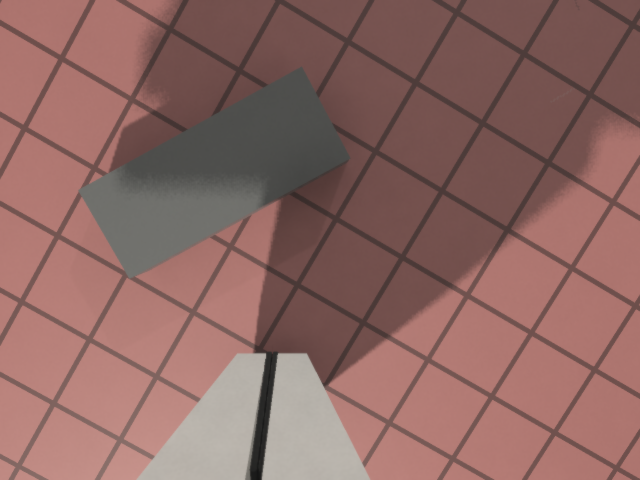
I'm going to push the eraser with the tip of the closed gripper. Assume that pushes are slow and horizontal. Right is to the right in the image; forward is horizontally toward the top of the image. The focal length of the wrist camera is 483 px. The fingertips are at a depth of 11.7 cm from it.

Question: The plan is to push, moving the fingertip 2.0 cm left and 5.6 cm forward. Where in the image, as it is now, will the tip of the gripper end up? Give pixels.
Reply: (186, 145)

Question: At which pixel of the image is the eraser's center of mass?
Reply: (219, 175)

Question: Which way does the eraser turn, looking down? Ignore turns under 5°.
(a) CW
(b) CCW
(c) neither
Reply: a

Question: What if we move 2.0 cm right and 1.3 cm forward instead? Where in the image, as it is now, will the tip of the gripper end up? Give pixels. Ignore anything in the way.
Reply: (355, 326)
